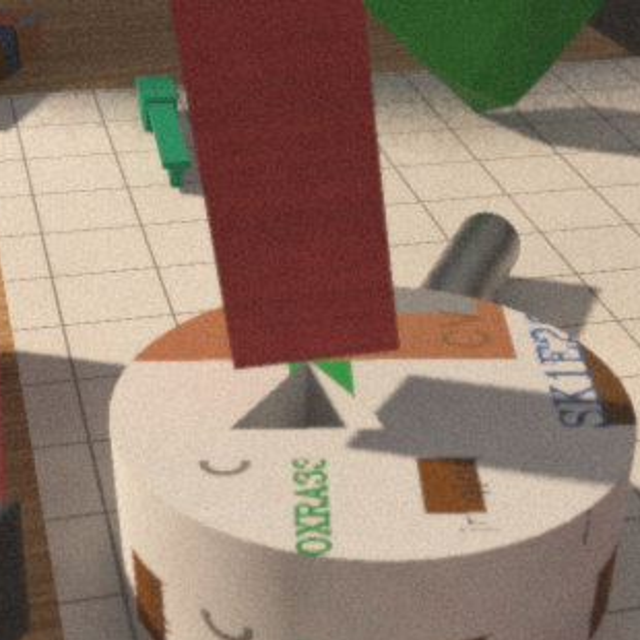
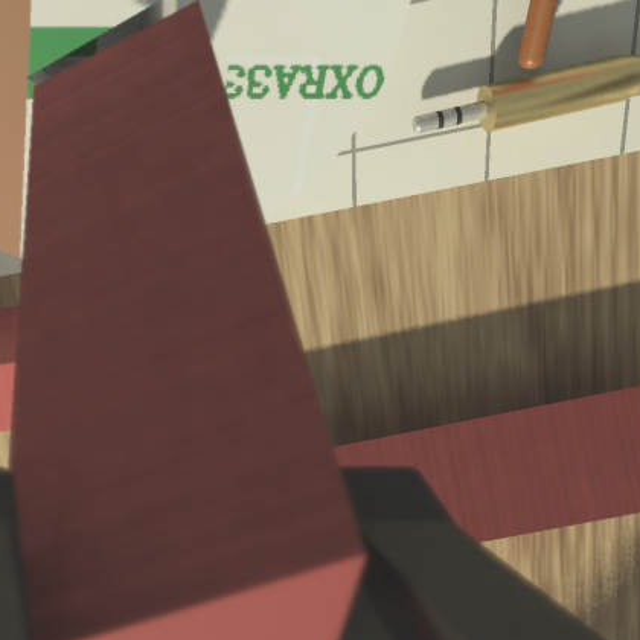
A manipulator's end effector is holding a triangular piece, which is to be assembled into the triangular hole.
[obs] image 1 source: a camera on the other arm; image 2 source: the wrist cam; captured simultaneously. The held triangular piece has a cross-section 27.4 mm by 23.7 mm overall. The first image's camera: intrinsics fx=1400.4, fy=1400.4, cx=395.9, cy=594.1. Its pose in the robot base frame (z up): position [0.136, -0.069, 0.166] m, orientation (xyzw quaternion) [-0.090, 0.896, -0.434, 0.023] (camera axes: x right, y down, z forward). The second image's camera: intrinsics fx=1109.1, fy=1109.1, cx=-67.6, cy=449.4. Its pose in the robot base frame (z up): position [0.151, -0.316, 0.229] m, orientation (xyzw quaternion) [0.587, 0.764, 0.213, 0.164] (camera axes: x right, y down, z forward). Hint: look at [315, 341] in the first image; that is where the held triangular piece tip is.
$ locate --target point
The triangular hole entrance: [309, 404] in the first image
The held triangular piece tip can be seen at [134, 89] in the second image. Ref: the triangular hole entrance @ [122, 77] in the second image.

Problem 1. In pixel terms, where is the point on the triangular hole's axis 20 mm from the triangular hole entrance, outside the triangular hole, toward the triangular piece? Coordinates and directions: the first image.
[309, 299]

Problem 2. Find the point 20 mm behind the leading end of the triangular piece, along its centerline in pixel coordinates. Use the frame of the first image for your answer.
[299, 225]

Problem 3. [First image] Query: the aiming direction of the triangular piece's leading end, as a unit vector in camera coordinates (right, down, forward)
[0.10, 0.83, 0.55]

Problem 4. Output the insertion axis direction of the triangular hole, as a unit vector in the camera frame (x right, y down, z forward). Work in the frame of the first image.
[-0.04, 0.78, 0.62]

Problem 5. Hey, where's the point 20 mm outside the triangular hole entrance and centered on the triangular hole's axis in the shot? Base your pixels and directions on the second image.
[141, 108]

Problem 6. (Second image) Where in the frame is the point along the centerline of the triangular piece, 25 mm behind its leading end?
[143, 155]

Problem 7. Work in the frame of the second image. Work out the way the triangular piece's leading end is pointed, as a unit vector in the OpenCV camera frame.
[0.09, -0.62, 0.78]

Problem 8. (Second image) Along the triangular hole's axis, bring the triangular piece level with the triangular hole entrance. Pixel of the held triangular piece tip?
[123, 71]

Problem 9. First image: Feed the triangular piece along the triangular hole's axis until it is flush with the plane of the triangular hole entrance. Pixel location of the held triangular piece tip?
[315, 404]

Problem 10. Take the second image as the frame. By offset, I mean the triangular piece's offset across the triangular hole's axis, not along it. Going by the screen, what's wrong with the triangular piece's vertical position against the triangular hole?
It's high

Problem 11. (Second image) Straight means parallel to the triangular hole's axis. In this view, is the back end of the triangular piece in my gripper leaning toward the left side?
Yes

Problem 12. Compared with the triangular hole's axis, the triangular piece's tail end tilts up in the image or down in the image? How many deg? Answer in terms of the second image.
7° down

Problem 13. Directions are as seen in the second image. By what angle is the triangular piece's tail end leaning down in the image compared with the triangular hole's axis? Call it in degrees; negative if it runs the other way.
7
